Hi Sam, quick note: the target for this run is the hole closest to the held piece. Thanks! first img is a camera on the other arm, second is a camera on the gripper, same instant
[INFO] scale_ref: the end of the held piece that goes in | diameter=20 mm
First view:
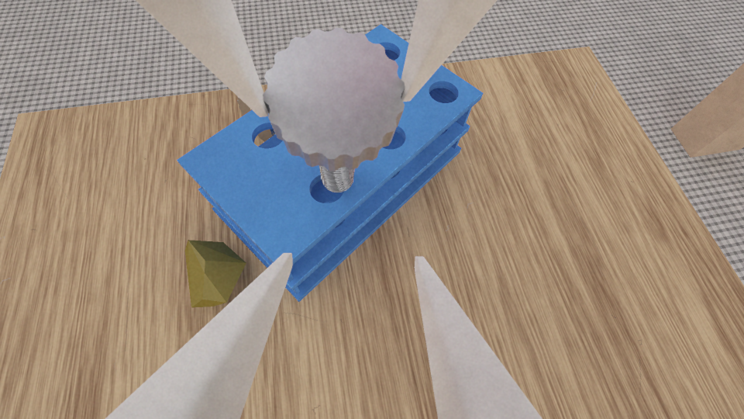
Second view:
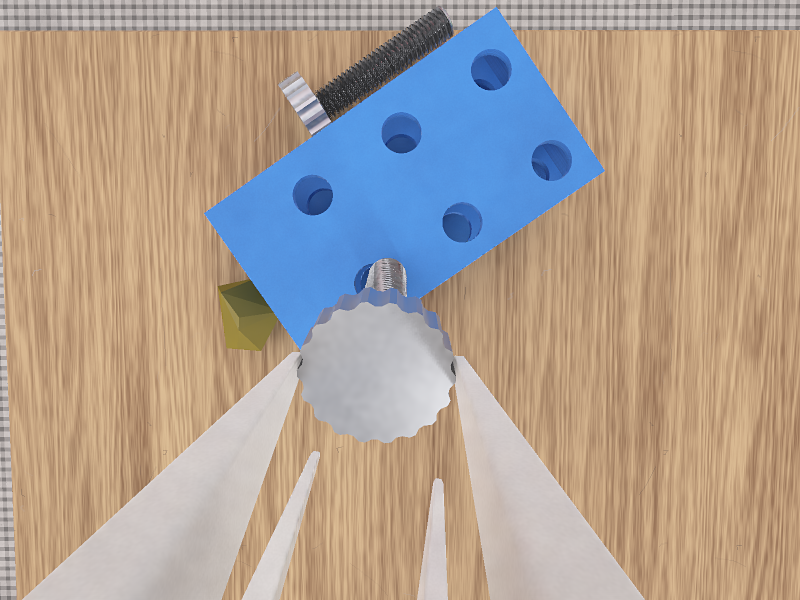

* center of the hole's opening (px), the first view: (326, 188)
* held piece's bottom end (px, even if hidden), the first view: (337, 177)
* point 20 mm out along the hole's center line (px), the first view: (324, 170)
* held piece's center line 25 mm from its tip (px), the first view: (337, 165)
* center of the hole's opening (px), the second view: (374, 283)
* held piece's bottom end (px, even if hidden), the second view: (387, 275)
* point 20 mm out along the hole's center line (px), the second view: (371, 284)
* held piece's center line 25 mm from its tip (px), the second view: (386, 290)
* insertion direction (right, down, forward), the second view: [0.00, -0.05, 1.00]
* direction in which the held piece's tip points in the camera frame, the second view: [0.01, -0.33, 0.94]
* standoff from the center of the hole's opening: 3 mm
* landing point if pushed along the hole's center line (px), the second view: (387, 275)
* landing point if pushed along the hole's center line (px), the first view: (337, 180)

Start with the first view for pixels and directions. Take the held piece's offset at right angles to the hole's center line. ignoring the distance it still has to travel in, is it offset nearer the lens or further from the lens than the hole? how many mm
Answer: further from the lens, 5 mm

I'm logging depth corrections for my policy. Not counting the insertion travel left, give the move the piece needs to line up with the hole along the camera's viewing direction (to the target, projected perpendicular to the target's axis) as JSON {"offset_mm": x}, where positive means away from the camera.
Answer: {"offset_mm": -5}

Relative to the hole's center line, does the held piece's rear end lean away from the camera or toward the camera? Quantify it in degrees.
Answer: toward, 17°

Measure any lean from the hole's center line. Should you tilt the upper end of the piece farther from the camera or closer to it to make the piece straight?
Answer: farther
